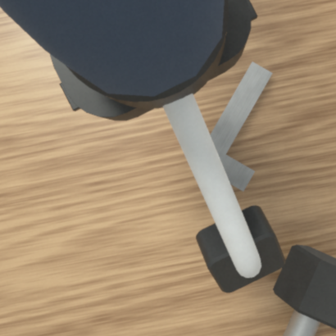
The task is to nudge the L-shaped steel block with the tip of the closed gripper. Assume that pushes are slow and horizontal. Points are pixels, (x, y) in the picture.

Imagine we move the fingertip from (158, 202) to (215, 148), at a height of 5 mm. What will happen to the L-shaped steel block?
It slides along with almost no turn.
